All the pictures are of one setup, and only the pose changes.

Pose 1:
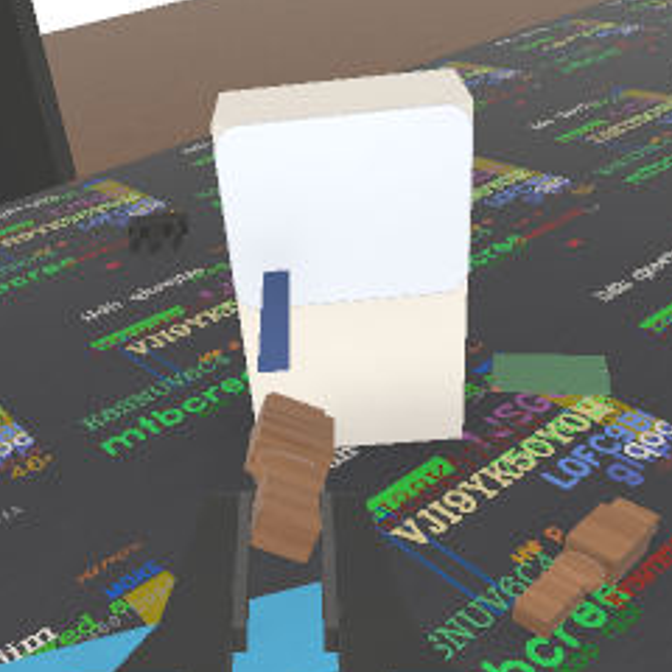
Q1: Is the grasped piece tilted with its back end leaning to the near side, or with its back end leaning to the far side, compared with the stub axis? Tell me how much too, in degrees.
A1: near side, 13°
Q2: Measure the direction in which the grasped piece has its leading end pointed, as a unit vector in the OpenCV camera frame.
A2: [0.03, -0.41, 0.91]
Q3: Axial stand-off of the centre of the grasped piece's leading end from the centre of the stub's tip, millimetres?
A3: 23.5 mm

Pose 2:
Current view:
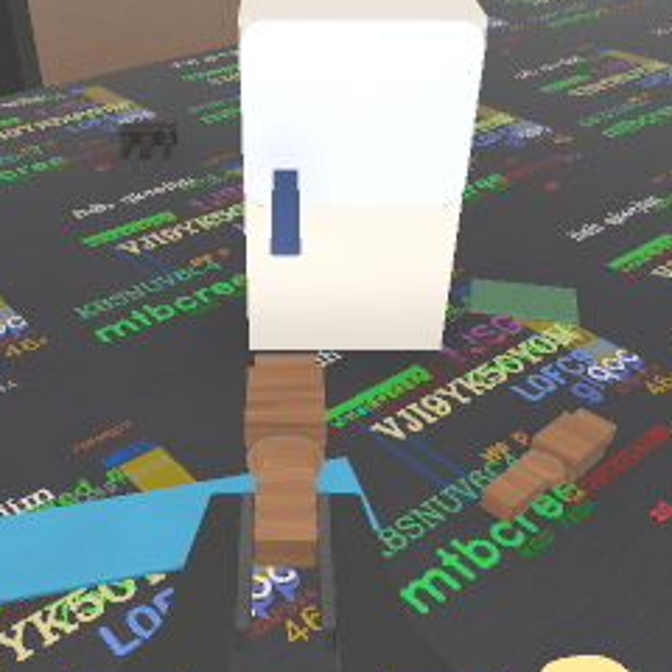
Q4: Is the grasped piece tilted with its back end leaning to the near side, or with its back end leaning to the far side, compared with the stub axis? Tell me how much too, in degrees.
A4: 0°
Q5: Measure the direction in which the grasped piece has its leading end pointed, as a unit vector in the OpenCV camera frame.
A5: [0.00, -0.65, 0.76]
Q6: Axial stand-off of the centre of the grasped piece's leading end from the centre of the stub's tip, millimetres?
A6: 56.2 mm

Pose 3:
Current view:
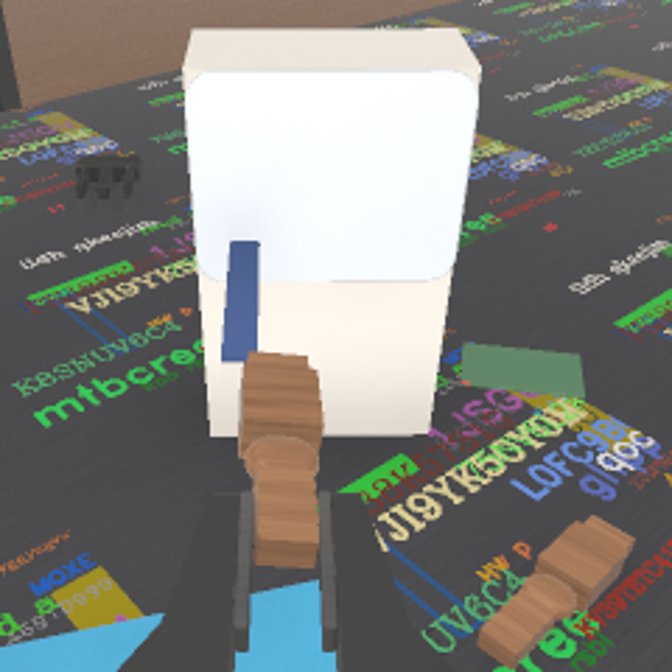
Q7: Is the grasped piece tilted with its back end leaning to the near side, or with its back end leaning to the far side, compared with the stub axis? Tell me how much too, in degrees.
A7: 0°
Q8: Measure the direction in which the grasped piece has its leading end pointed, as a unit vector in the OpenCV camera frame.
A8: [-0.04, -0.65, 0.76]
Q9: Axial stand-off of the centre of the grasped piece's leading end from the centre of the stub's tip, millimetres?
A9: 0.5 mm
